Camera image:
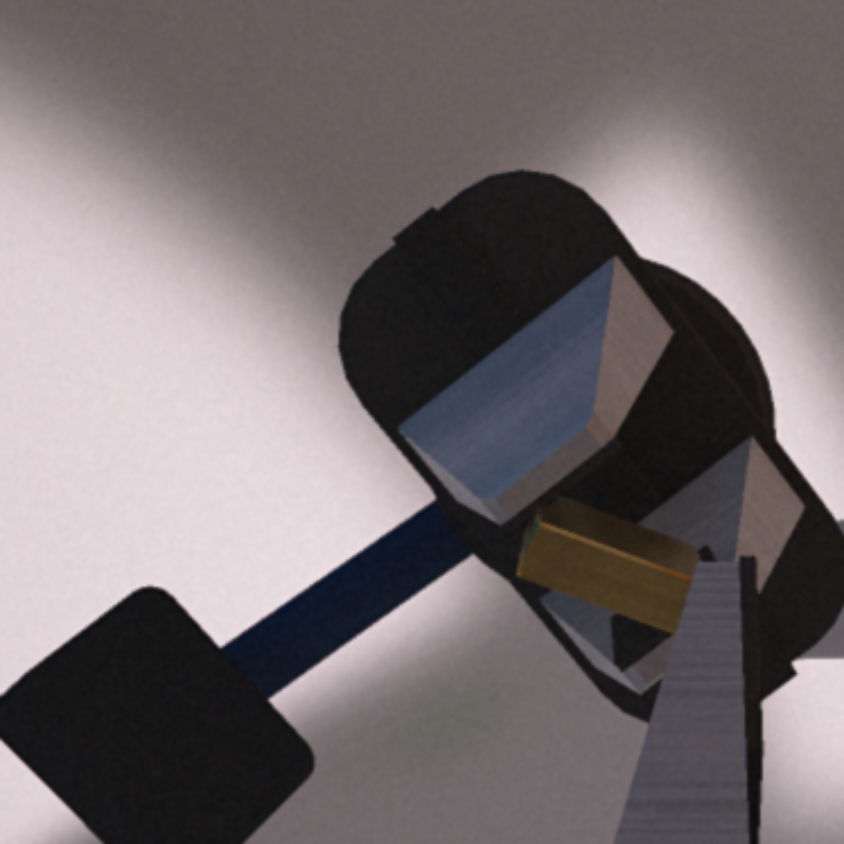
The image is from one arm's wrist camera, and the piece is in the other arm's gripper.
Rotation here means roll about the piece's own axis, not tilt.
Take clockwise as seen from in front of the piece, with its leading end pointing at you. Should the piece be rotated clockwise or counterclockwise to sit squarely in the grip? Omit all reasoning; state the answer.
clockwise
